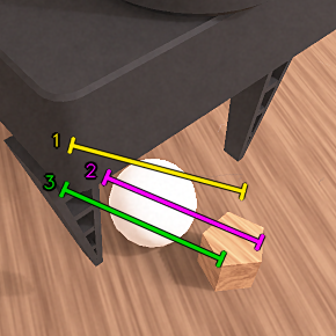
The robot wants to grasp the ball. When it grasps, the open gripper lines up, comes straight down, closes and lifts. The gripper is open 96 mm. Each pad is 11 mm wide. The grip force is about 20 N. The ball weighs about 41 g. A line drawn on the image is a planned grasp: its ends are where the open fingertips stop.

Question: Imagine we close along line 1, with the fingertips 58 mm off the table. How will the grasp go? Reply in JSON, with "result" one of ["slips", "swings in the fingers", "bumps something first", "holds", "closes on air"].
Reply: {"result": "closes on air"}
